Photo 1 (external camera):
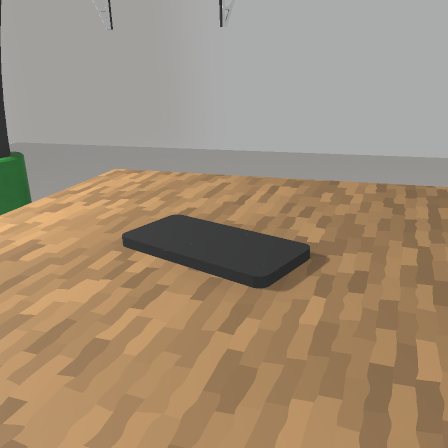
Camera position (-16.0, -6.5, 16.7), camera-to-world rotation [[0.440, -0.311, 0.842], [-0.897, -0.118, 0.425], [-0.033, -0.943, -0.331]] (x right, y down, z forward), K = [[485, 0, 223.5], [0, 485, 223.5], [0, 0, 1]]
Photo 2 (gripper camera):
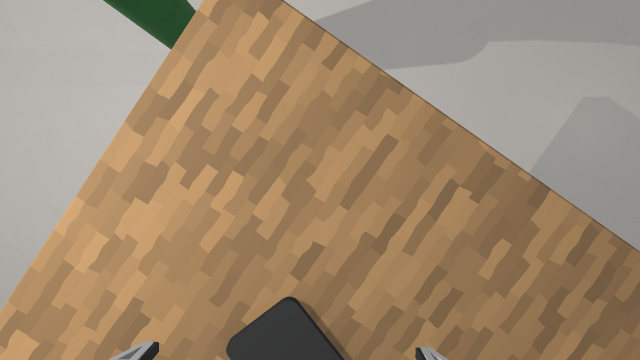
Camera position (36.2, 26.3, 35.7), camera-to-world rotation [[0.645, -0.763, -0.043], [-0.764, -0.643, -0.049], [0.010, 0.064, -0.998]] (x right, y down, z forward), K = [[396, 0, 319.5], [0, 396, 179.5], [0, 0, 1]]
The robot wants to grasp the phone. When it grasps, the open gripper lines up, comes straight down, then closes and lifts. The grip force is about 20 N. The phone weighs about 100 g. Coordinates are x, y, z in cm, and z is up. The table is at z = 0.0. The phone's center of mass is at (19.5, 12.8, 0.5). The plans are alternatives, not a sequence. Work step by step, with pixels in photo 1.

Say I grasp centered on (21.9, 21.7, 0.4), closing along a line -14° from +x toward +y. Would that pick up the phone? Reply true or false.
Open fingertips: (101, 241) and (182, 211)
Their height above the table: 0.4 cm
Way in: clear.
Between the pads: nothing. They close 0.8 cm to the side of it.
Answer: false

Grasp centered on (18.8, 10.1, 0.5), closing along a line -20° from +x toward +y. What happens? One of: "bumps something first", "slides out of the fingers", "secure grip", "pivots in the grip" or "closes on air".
Open fingertips: (186, 272) and (276, 235)
Their height above the table: 0.5 cm
Way in: clear.
The fingers overlap it by 0.5 cm from their tips.
Width at the pads: 7.9 cm
Once gripped, the pads press on it about 5° from head-on.
Weight: about 100 g
Center of mass: (211, 245), 2.8 cm horizontally from the middle of where it's gripped
The pads can hold that.
Answer: secure grip

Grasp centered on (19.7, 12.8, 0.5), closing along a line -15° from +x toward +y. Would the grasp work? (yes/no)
Open fingertips: (167, 264) and (250, 228)
Their height above the table: 0.5 cm
Way in: clear.
The fingers overlap it by 0.5 cm from their tips.
Width at the pads: 7.7 cm
Once gripped, the pads press on it head-on.
Weight: about 100 g
Center of mass: (211, 245), 0.2 cm horizontally from the middle of where it's gripped
The pads can hold that.
Answer: yes
